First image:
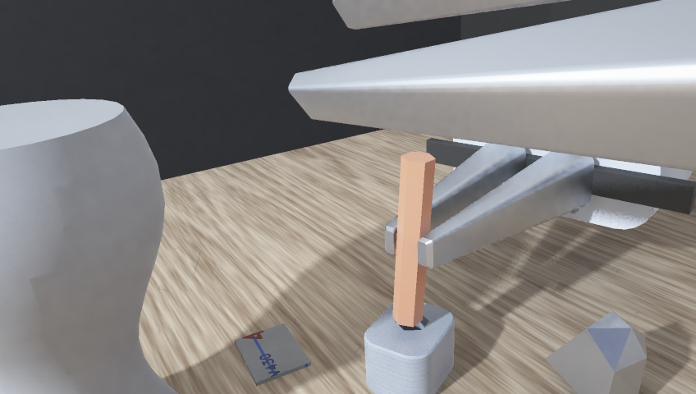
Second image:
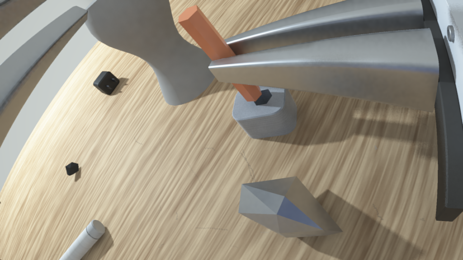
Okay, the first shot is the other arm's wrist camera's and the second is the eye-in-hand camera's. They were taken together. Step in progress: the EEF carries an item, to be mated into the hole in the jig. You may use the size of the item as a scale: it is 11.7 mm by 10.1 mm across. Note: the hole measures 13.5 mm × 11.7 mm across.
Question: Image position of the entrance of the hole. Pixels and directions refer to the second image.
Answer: [262, 97]
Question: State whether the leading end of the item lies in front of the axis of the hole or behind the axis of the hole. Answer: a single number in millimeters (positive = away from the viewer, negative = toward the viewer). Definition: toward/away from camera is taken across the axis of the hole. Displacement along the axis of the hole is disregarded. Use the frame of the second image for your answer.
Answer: 2.0
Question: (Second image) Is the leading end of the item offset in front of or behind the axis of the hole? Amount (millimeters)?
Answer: 2.0 mm behind
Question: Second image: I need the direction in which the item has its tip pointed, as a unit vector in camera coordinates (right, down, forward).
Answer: [0.50, 0.46, 0.74]
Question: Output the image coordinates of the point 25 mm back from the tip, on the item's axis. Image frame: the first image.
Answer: [411, 262]
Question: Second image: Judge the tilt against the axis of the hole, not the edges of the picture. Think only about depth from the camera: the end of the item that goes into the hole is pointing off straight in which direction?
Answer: Away from the camera
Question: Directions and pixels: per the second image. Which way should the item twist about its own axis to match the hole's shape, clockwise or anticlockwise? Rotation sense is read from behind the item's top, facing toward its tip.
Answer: anticlockwise
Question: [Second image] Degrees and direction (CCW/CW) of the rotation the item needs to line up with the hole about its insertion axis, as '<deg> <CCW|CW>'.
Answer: 11 CCW
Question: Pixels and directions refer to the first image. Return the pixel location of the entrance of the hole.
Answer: [412, 321]
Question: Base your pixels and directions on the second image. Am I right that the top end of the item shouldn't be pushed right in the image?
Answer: No
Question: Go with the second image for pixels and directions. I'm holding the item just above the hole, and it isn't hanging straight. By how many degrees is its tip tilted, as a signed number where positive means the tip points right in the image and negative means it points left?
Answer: 2°
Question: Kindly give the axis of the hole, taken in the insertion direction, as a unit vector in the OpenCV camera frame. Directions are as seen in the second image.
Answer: [0.48, 0.53, 0.70]
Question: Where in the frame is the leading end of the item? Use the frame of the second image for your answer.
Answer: [253, 94]
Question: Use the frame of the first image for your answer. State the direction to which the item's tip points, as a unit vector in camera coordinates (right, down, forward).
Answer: [-0.01, 0.91, 0.41]
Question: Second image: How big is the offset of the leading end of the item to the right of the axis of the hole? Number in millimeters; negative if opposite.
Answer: -3.6
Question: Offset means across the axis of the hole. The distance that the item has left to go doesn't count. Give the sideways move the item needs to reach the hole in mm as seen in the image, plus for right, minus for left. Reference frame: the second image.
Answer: +3.6 mm
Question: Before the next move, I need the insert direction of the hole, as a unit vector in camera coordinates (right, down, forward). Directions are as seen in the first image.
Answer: [0.06, 0.93, 0.37]
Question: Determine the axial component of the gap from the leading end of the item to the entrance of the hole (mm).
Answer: 4.2
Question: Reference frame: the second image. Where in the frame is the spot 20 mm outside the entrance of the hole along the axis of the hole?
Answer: [247, 75]
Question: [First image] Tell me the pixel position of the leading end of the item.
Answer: [407, 317]
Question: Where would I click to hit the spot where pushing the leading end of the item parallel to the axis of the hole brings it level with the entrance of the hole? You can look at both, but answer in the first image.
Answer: [407, 326]
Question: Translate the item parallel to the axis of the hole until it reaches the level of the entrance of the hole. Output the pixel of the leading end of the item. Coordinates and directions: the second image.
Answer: [256, 98]
